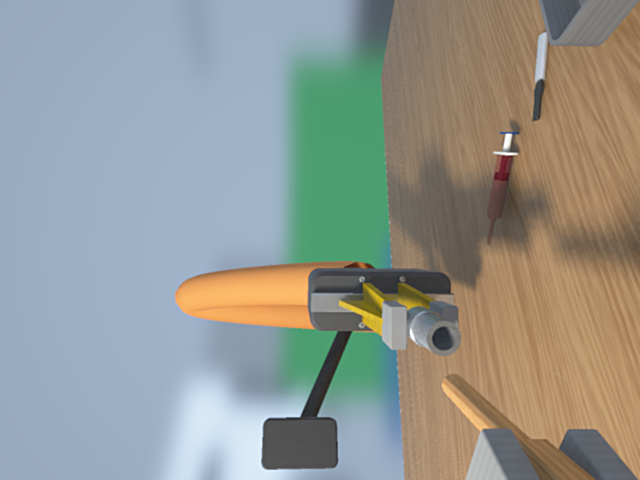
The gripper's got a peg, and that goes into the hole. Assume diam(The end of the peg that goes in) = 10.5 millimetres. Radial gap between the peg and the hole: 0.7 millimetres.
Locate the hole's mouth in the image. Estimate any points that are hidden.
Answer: [443, 338]
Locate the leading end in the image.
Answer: [453, 384]
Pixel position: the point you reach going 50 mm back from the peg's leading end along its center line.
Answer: [515, 446]
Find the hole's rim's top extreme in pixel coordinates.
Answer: [443, 326]
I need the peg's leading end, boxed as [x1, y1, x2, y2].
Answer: [442, 373, 464, 395]
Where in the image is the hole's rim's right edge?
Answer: [455, 338]
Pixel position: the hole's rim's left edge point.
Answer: [431, 338]
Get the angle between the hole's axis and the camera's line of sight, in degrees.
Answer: 26.4 degrees
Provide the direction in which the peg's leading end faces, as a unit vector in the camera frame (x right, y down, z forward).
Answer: [-0.01, -0.02, 1.00]
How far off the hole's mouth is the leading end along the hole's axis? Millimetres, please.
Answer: 6 mm
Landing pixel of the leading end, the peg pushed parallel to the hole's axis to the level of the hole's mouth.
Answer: [447, 379]
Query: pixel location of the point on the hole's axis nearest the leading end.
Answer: [449, 342]
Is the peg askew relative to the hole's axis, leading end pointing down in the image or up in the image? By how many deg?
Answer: up, 1.3 degrees
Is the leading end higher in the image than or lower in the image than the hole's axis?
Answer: lower
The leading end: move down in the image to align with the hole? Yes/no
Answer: no
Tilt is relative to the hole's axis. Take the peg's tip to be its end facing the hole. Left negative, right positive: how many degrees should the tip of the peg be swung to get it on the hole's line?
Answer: -1.9°
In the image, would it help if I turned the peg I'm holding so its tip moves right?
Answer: No
